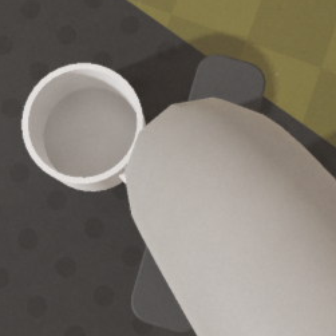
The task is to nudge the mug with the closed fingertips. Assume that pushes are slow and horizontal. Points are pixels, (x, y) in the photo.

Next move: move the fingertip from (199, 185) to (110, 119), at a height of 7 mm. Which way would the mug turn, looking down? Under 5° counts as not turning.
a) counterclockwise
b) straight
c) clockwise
a
